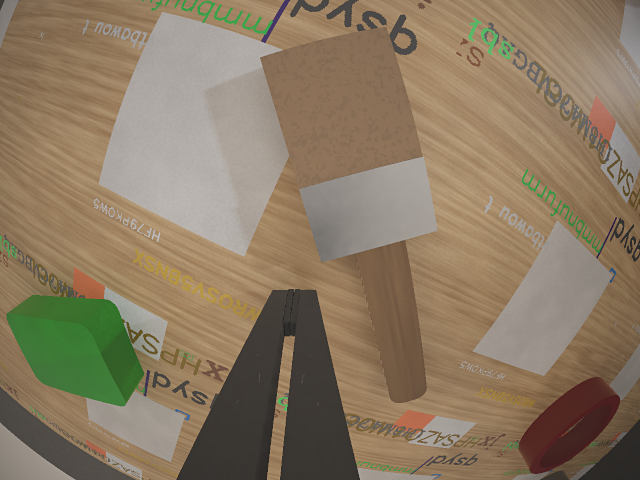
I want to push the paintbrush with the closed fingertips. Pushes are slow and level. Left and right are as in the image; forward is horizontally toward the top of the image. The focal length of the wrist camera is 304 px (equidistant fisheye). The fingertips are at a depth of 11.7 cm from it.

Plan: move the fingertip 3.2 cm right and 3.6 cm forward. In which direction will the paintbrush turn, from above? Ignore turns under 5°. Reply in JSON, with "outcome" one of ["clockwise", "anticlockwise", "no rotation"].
{"outcome": "no rotation"}
